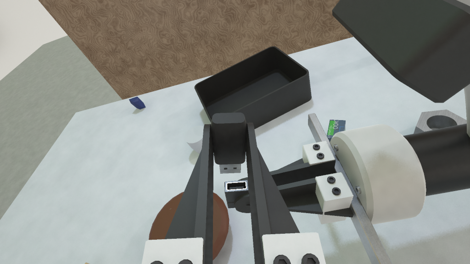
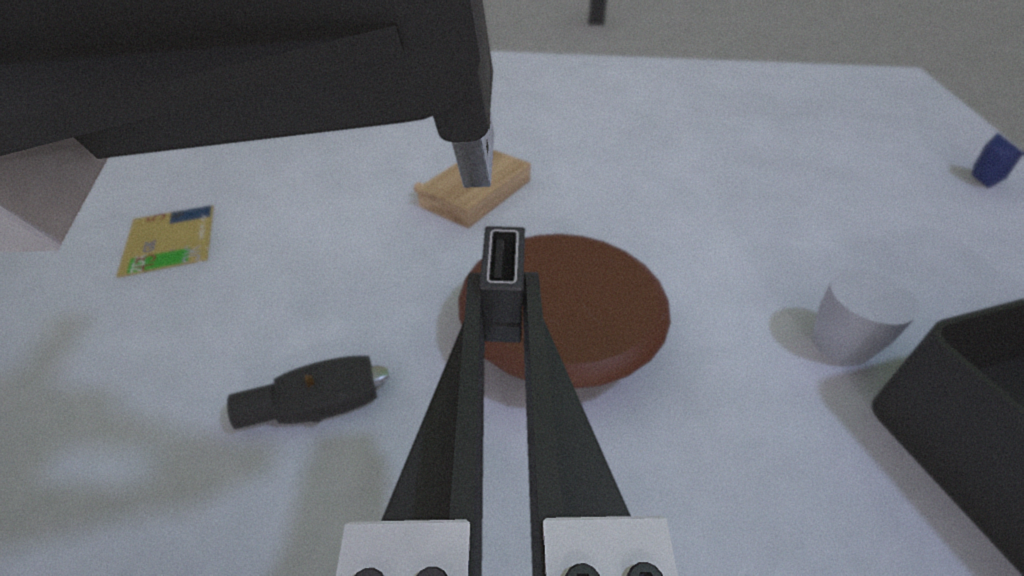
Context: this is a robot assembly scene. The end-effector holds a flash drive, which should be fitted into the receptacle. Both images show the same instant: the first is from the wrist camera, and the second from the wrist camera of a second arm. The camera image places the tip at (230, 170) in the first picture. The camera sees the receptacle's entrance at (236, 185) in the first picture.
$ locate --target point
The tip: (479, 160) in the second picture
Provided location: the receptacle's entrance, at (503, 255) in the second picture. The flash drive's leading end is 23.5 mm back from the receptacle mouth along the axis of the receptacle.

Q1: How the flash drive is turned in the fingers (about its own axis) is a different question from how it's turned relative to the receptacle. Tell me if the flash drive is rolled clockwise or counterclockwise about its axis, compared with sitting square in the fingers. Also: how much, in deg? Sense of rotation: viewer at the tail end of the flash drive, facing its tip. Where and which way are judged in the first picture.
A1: 0°
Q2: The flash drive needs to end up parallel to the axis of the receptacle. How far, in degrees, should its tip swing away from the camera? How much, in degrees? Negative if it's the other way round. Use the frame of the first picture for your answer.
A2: -6
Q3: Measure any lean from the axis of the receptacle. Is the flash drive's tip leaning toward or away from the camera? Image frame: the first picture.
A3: It's leaning away from the camera.
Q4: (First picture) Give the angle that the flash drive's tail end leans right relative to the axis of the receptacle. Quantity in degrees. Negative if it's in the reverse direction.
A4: 4
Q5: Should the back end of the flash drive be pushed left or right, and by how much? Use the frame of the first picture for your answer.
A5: Left, 4°
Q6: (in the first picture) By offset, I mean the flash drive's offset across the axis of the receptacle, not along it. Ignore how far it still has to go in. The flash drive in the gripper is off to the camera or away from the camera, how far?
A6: To the camera, 3.5 mm.
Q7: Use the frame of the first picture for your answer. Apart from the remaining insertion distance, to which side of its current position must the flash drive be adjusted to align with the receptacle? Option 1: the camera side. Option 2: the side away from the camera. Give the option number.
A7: 2
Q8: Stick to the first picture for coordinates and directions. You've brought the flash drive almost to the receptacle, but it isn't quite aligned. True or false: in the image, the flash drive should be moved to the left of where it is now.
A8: False
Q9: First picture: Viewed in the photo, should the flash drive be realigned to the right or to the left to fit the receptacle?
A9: Right
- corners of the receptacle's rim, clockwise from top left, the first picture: (227, 183), (245, 181), (246, 188), (227, 189)
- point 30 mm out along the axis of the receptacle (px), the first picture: (232, 158)
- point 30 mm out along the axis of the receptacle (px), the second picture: (500, 137)
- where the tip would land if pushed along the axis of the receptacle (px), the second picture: (485, 247)
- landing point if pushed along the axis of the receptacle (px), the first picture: (233, 191)
